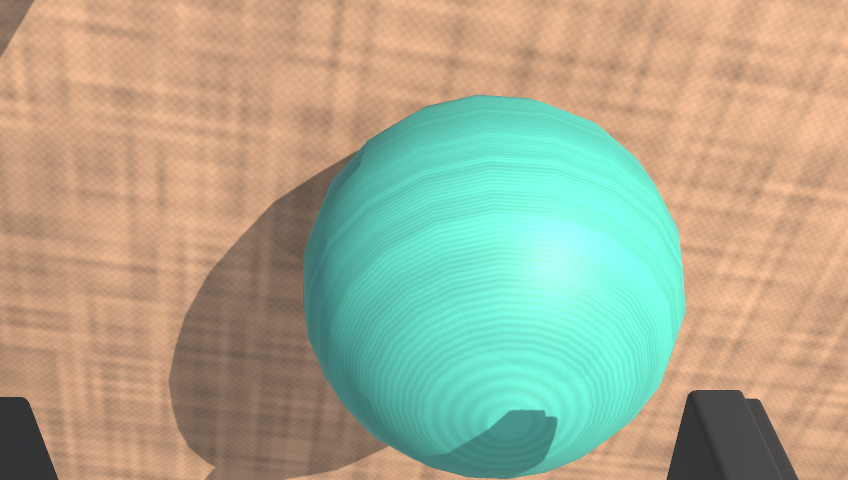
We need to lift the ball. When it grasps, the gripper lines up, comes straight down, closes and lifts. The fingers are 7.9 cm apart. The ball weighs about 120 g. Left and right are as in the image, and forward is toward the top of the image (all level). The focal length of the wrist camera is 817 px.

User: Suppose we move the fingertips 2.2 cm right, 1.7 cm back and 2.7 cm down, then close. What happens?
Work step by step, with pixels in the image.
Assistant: Open fingertips: [271, 408] and [741, 403]
Their height above the table: 6.6 cm
Way in: clear.
The fingers overlap it by 0.7 cm from their tips.
They meet a corner or a slope.
That's too steep for friction to hold.
Answer: It slips out of the fingers as they lift.

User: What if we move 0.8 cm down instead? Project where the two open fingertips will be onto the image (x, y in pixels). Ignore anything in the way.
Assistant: [77, 423] and [654, 417]
